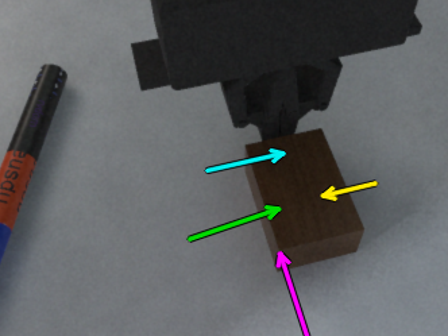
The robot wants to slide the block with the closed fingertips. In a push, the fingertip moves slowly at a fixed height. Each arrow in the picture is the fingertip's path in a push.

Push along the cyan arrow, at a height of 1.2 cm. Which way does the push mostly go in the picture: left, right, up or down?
right

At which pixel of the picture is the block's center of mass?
[299, 197]

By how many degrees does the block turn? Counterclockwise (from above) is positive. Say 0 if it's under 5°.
-46
